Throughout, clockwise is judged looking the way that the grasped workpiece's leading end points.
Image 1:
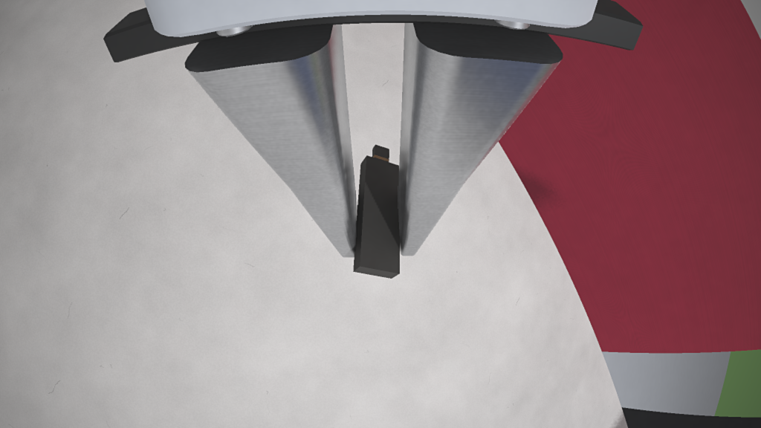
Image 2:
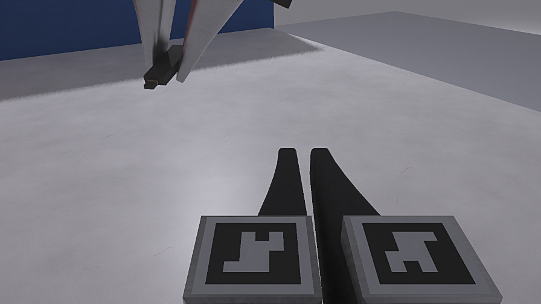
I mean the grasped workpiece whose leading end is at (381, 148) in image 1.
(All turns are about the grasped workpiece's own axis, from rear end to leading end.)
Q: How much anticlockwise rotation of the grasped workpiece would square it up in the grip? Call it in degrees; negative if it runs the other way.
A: 26

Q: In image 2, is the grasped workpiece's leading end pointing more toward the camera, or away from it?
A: Toward
